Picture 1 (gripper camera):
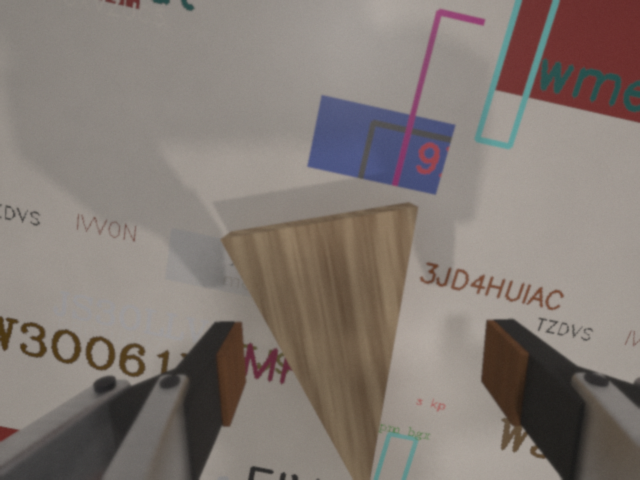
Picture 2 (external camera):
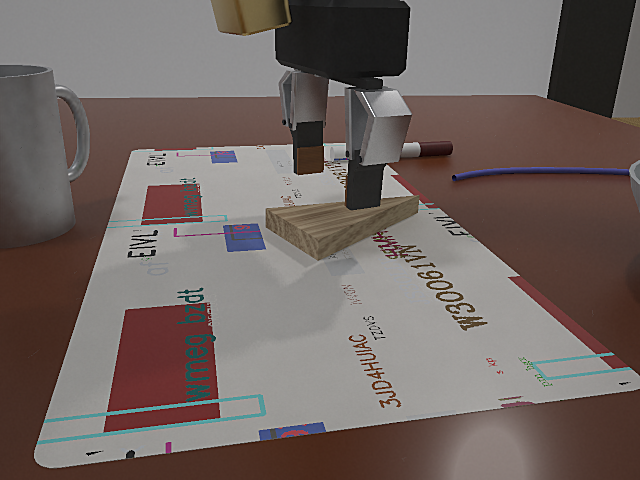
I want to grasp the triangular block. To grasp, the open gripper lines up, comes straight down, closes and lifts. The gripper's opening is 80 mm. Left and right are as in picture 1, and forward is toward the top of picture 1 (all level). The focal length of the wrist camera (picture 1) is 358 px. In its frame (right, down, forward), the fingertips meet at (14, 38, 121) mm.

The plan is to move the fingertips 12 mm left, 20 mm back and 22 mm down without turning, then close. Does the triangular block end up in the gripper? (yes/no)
yes

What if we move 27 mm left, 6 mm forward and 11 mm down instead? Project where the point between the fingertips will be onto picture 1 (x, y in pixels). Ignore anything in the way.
(285, 320)

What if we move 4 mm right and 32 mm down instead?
(364, 312)
